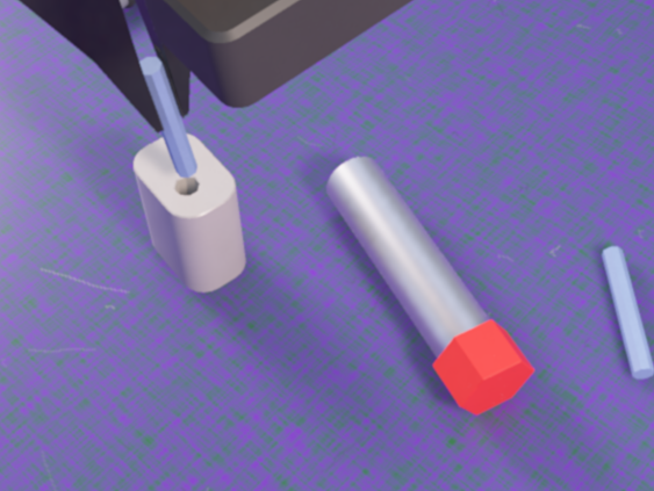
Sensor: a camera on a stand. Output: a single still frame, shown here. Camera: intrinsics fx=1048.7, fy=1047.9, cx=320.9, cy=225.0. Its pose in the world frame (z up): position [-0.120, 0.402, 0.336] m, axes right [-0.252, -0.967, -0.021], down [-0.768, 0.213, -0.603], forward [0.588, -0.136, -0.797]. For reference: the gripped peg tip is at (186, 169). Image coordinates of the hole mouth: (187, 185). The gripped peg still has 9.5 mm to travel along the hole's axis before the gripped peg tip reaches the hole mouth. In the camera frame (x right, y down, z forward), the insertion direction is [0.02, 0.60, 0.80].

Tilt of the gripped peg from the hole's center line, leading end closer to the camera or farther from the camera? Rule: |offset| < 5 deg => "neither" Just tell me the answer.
neither

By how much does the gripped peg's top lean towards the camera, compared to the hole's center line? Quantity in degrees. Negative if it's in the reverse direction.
2.3

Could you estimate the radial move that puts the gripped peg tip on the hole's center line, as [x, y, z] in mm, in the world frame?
[0.6, 1.0, 0.0]

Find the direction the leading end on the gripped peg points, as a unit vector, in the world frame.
[0.04, -0.10, -0.99]

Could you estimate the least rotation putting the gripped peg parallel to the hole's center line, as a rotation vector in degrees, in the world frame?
[6, 2, 0]

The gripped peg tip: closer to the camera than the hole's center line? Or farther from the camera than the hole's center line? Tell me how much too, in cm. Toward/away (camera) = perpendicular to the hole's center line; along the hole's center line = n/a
0.06 cm closer

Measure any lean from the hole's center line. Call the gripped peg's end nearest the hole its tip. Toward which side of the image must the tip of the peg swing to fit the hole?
Left

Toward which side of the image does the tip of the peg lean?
Right

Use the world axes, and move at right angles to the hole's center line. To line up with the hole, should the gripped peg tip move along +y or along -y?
+y

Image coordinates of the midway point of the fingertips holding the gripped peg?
(170, 120)

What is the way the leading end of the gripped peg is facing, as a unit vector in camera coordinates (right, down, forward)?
[0.11, 0.55, 0.83]

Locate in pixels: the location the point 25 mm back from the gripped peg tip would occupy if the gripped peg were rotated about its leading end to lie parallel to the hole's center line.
(177, 120)

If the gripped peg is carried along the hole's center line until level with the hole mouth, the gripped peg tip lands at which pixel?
(190, 186)
